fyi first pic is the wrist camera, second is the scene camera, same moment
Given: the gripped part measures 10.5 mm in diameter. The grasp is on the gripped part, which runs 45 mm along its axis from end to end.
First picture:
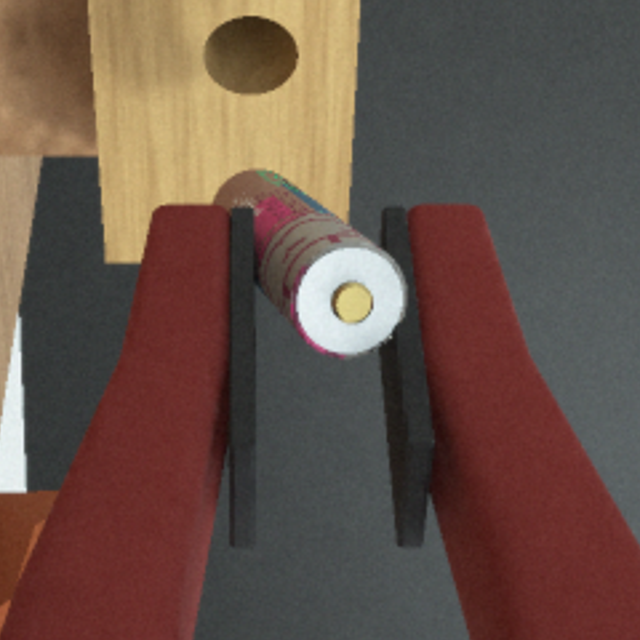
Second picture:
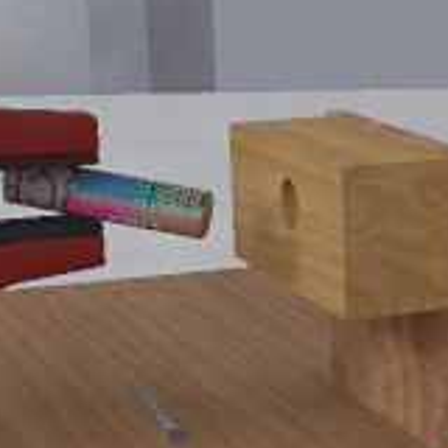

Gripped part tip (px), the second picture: (208, 215)
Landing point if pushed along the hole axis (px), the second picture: (300, 207)
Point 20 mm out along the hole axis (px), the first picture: (251, 158)
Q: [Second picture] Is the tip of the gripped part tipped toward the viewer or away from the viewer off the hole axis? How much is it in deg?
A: Toward, 28°
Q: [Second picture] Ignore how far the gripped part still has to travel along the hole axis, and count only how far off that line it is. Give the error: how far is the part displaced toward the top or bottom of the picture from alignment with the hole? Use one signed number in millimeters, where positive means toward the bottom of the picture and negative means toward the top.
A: +0.9 mm
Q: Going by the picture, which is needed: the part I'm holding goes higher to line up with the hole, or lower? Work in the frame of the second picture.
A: higher
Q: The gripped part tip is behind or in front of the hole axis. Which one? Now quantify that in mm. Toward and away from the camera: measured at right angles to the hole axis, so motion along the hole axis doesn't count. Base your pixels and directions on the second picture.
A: In front, 7.2 mm
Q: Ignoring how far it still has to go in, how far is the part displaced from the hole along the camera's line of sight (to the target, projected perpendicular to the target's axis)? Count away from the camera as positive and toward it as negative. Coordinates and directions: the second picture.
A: -7.2 mm
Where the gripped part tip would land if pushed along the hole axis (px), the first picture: (254, 105)
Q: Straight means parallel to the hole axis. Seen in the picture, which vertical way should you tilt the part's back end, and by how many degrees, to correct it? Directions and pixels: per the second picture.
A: Down, 15°
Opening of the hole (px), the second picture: (289, 204)
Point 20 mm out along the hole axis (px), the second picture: (202, 211)
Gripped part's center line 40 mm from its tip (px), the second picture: (27, 181)
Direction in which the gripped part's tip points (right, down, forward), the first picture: [-0.18, -0.17, 0.97]
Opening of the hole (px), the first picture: (250, 56)
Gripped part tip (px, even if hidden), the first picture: (255, 214)
